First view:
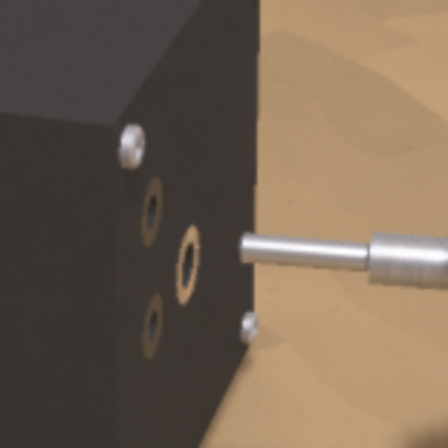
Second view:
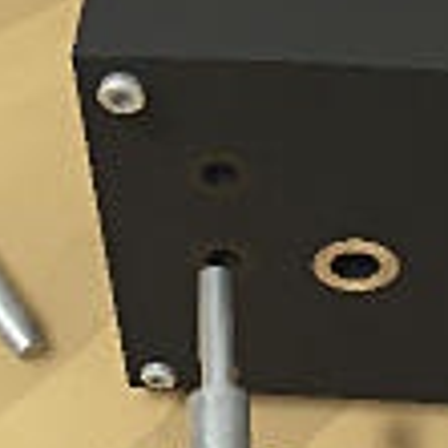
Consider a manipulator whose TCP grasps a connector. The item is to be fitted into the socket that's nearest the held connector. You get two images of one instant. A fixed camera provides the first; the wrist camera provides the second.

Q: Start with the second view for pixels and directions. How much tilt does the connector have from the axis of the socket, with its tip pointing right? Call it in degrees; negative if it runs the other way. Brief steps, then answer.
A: Tip at [215, 272]
20 mm back along its center line: [219, 415]
If it were straight, that would be at [202, 415]
The difference has a component of 17.1 px right
At about 8.76 px/mm, that's 17.1 / 8.76 = 2.0 mm
Its tail end leans asin(2.0 / 20) = 6° that way, so its tip points left
Final answer: -6

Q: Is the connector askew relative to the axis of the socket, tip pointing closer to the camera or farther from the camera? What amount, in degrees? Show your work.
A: If it were straight, the connector would be seen about 55° from end-on
It's seen about 55° from end-on
Its tail end leans 55 - 55 = 0°
Final answer: 0°

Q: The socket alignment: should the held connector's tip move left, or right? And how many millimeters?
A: 0.4 mm left

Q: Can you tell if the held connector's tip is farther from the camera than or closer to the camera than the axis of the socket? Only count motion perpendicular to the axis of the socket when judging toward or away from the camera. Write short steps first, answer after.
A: The second view: tip at [215, 272], socket at [220, 175]
The first view: tip at [239, 247], socket at [151, 212]
Let g be the gap along the axis, d the offset away from the second view's camera, and s the offset to the right in the second view
s ≈ 0.4 mm
In the second view it looks 12.0 mm out along the axis: 0.77 g + 0.64 d = 12.0
In the first view it looks 3.2 mm across the axis (down is positive): 0.91 d - 0.42 s = 3.2
Solving: g = 12.5 mm, d = 3.7 mm
Final answer: Farther
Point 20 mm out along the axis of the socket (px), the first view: [293, 230]
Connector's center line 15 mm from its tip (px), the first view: [349, 256]
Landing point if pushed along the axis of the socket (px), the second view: [221, 193]
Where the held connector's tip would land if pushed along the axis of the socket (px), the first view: [152, 235]

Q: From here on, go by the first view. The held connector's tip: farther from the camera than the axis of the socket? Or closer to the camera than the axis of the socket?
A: Farther
